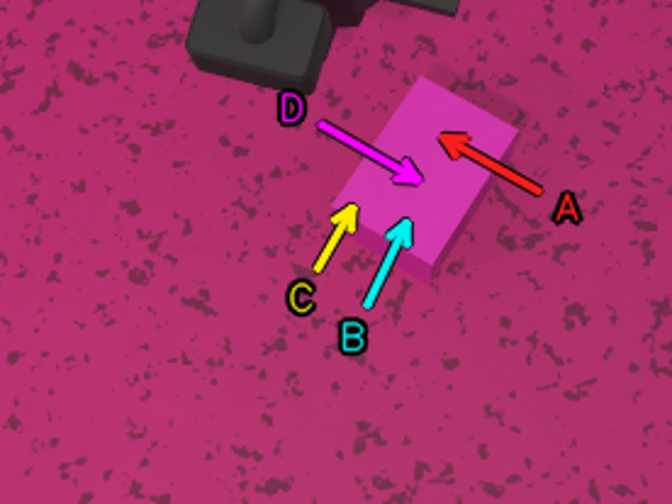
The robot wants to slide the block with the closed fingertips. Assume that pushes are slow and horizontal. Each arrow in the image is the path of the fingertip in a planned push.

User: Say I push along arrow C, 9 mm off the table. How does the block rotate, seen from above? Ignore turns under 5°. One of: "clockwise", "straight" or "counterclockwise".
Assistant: clockwise

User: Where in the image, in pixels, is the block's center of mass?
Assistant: (424, 178)
